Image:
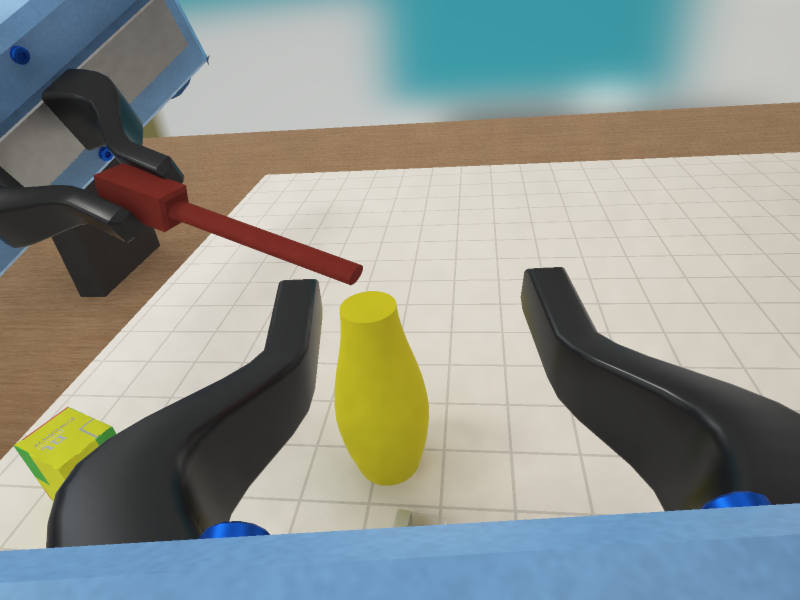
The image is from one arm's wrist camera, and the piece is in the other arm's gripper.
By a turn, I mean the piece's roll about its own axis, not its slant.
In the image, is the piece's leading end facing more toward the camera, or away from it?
toward

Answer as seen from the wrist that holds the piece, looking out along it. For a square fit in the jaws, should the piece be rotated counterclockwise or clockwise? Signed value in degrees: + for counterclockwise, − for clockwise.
-28

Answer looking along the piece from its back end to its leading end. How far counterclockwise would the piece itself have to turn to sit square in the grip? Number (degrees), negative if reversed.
-28

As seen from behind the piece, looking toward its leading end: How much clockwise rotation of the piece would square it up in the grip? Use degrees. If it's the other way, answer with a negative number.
+28
